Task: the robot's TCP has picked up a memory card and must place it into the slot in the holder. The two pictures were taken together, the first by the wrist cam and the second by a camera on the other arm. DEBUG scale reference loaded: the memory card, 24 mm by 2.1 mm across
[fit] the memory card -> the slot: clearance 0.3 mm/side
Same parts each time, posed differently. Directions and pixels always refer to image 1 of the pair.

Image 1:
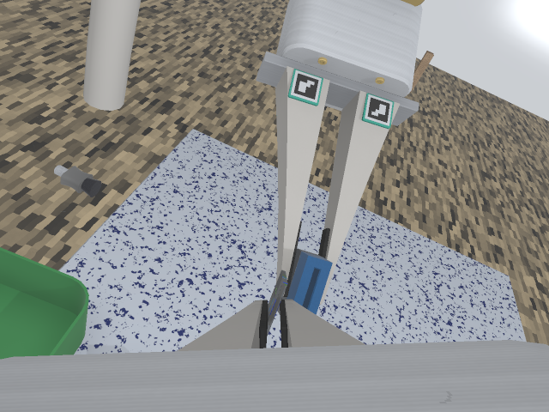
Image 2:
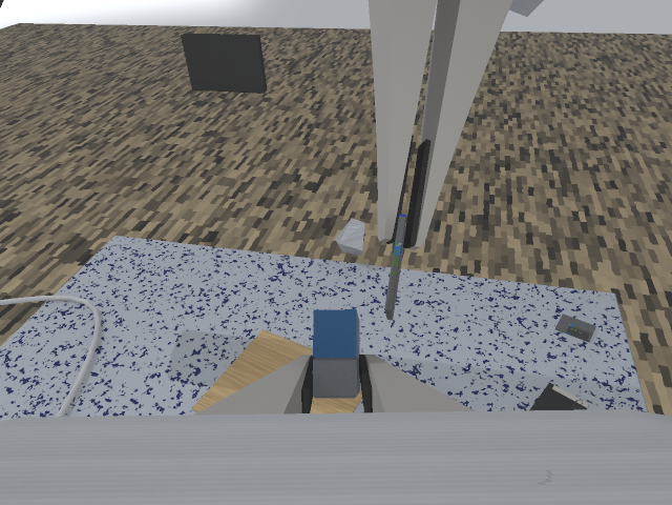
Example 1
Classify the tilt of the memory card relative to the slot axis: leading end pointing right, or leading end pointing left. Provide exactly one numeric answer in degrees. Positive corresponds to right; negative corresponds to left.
9.7
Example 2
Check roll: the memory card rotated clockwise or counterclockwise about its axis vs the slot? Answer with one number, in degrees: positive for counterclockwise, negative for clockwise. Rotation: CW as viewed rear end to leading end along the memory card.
-3.6
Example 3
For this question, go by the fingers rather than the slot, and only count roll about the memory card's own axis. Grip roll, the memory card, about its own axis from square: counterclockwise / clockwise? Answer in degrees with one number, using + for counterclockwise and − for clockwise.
-23.2
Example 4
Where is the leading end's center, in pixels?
(274, 294)

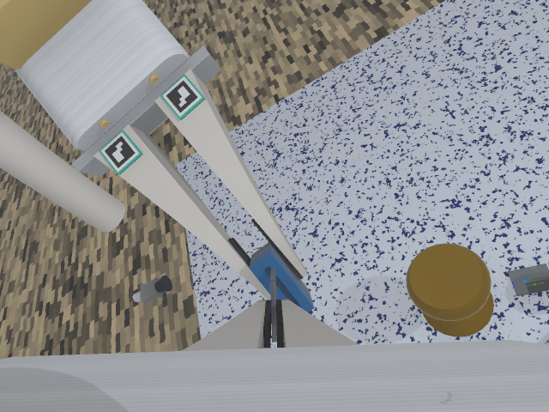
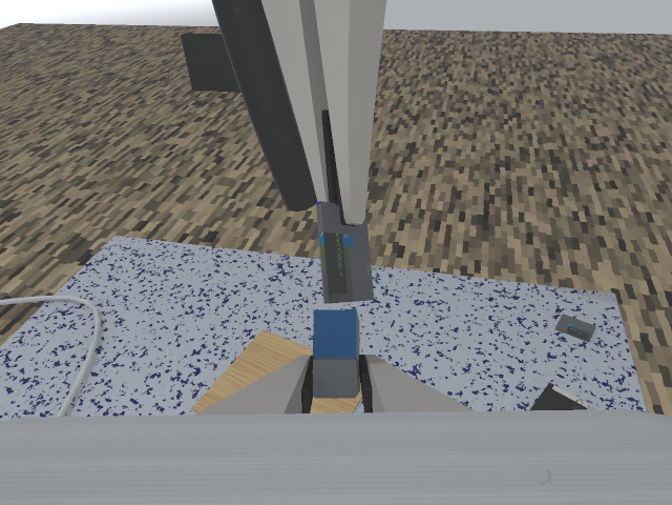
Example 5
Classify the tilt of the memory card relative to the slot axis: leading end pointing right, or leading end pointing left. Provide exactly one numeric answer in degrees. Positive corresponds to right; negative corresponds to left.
0.4
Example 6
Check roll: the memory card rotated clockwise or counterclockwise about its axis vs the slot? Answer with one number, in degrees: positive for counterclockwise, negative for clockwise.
-35.7
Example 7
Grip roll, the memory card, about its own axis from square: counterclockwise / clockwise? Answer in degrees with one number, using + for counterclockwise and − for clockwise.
0.0
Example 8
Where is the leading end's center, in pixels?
(274, 294)

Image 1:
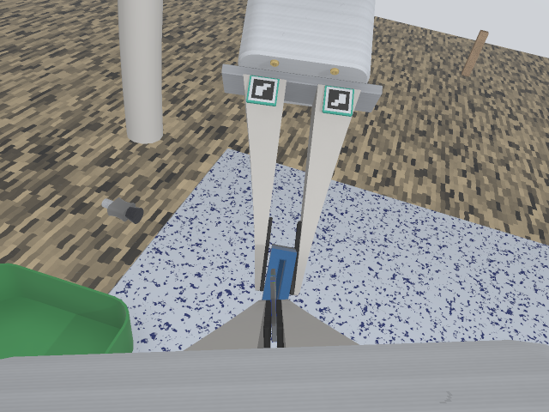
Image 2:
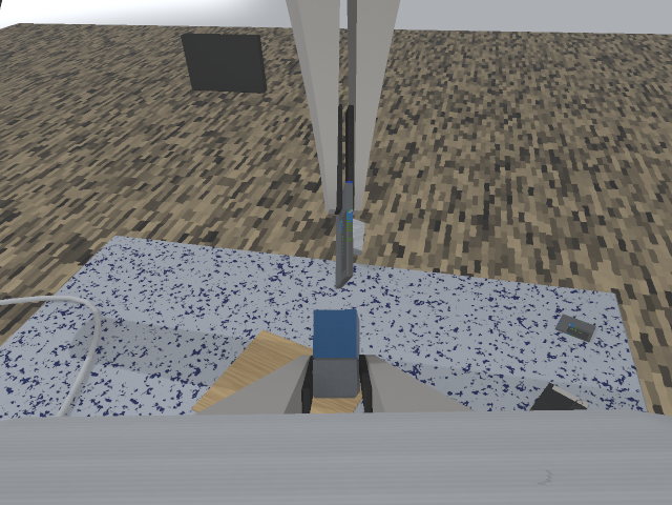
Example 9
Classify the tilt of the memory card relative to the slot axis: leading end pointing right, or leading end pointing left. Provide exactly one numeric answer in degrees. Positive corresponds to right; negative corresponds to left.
0.0
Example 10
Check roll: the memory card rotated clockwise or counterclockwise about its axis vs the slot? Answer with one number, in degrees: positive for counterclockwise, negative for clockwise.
12.4
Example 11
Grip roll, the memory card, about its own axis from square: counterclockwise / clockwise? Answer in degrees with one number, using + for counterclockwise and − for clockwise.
0.0
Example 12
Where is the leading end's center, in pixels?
(274, 294)

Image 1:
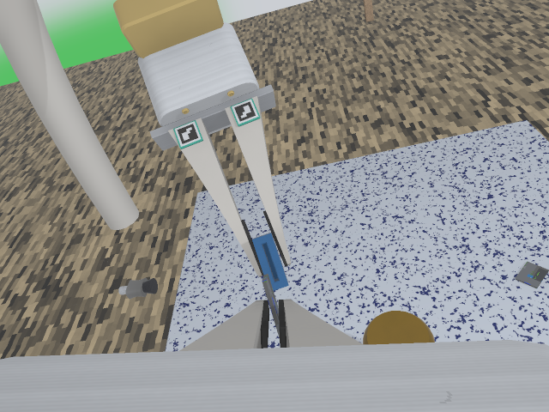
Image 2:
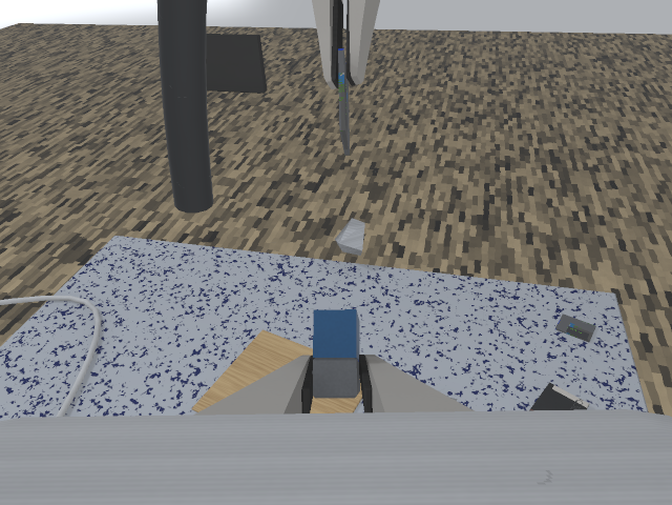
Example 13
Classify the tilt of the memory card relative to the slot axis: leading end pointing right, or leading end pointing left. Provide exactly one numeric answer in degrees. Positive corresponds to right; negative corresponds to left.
-0.1
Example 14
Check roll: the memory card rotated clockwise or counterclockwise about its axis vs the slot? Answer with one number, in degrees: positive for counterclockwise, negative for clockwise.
-1.3
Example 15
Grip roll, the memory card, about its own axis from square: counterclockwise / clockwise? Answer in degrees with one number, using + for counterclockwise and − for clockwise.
15.5
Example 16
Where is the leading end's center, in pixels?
(273, 299)

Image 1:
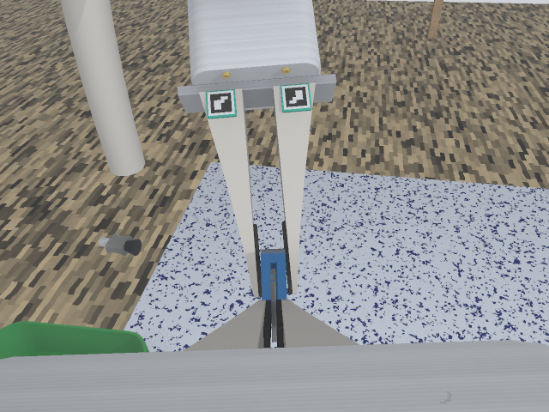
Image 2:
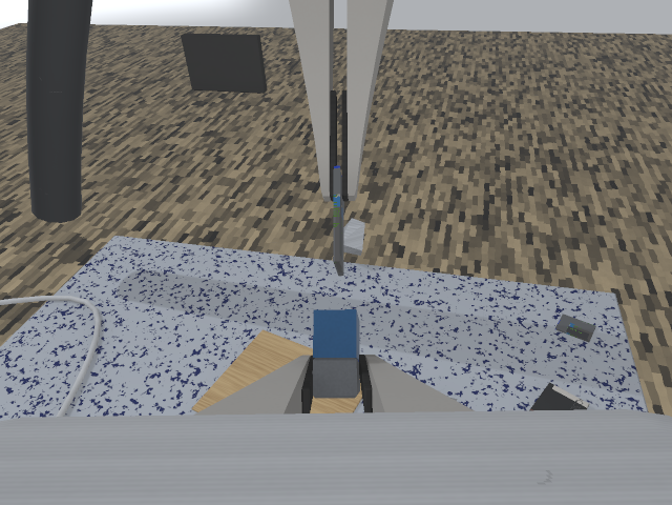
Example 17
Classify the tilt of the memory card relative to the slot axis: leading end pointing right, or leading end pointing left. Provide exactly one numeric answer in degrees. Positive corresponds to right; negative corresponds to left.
0.0
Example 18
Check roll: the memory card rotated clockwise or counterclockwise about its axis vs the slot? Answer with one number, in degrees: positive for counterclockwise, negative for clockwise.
0.0
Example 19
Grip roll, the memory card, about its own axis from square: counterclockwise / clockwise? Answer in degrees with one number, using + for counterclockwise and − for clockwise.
0.0
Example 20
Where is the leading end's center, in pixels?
(274, 294)

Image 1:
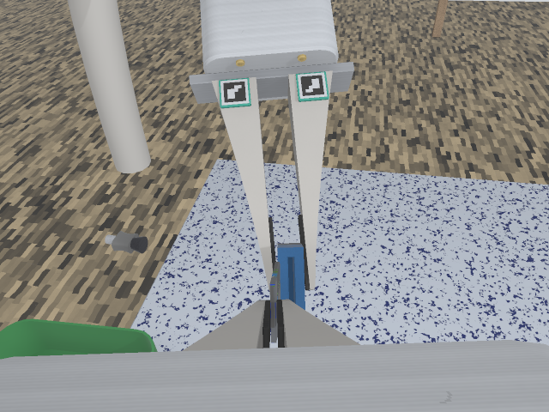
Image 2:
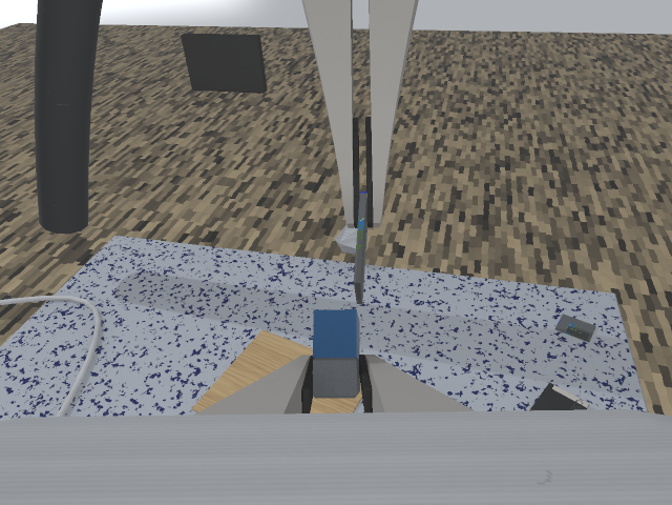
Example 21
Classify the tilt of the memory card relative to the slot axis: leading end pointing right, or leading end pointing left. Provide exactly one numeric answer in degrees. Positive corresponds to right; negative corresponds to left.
3.5
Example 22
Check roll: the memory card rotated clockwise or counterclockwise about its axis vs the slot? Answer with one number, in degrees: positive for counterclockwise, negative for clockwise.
-0.8
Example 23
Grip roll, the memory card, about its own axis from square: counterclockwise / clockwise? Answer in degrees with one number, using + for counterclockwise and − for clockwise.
-0.4
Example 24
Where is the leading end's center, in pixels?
(278, 286)
